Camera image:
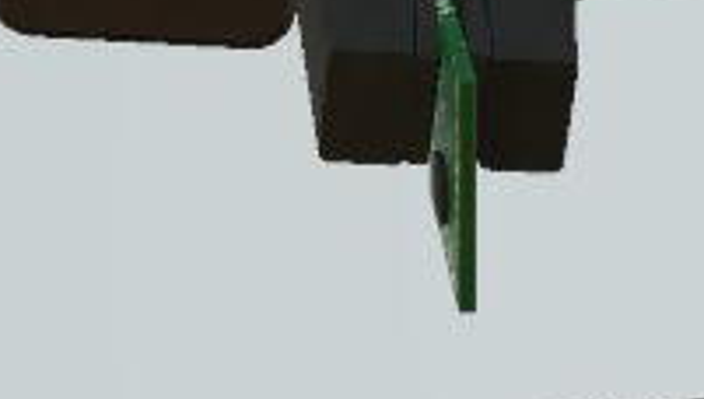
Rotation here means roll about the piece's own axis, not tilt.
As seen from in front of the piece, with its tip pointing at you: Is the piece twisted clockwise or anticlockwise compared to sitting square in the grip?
anticlockwise
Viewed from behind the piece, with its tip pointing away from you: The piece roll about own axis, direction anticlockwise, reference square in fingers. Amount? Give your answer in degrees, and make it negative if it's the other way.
-4
